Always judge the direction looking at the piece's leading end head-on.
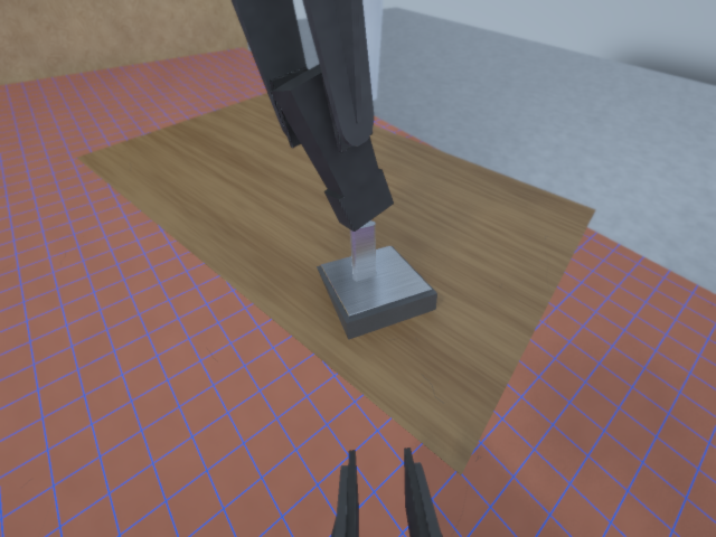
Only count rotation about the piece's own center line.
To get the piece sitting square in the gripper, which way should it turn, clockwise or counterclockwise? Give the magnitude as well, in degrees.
Clockwise, 18°
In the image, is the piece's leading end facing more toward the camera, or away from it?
Away
